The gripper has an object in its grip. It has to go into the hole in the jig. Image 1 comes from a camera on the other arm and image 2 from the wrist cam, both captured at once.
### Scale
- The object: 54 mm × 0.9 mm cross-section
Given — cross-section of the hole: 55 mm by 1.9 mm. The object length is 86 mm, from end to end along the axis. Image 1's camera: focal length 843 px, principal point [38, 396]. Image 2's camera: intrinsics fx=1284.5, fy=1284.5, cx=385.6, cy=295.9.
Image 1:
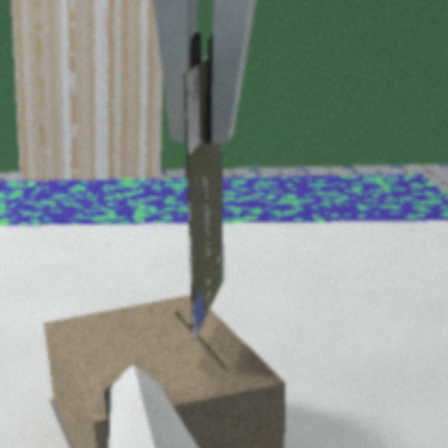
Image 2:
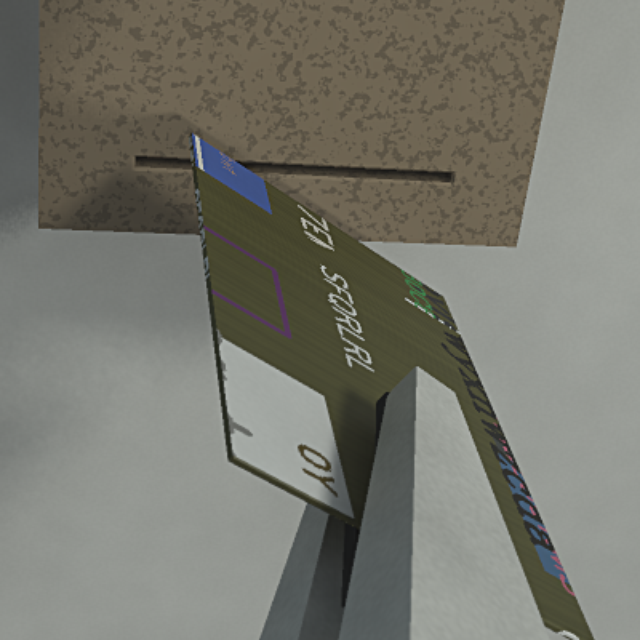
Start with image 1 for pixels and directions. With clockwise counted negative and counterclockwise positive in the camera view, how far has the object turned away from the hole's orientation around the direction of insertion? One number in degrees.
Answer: -32°
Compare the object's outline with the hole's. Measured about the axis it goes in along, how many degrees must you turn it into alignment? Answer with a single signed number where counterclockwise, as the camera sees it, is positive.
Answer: +32 degrees
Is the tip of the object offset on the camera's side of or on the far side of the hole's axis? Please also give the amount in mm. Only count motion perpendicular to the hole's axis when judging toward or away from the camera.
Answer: 5.0 mm to the far side
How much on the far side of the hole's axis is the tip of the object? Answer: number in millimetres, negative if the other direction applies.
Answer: 5.0
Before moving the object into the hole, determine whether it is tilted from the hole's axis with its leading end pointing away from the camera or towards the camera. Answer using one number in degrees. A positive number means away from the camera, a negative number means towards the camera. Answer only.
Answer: 0
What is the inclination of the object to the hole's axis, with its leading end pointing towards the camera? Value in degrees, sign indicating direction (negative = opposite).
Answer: 0
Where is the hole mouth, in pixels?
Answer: [201, 338]
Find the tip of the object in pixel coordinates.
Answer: [209, 309]
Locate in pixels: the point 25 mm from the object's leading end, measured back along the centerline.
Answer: [207, 243]
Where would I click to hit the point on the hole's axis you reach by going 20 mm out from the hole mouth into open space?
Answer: [199, 287]
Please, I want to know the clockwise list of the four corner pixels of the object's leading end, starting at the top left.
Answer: [221, 283], [223, 283], [195, 338], [193, 338]
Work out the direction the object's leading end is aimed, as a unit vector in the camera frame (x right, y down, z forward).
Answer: [0.12, 0.88, 0.47]
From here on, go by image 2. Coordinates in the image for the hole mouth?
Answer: [297, 171]
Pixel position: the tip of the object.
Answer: [322, 220]
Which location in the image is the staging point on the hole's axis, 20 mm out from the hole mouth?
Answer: [312, 221]
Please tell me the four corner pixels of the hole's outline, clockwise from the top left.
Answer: [138, 157], [449, 173], [448, 183], [137, 168]
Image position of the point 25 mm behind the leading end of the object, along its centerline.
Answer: [345, 293]
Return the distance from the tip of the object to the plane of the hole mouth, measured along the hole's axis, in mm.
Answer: 9.4
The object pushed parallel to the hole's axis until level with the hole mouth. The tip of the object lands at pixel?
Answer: [315, 197]
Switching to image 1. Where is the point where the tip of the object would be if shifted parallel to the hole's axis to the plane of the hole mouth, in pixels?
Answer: [209, 332]
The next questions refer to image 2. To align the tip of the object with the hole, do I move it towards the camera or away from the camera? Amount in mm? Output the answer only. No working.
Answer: 5.8 mm towards
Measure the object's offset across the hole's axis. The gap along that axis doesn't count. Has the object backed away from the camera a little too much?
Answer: Yes
